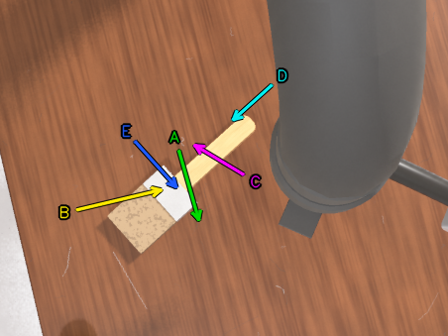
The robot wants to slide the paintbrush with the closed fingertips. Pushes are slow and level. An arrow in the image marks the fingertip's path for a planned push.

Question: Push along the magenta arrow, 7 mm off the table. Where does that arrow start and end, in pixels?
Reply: From (243, 174) to (195, 145)

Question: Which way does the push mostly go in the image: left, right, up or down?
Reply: left

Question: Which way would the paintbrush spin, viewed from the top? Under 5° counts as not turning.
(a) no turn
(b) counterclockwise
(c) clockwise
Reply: b
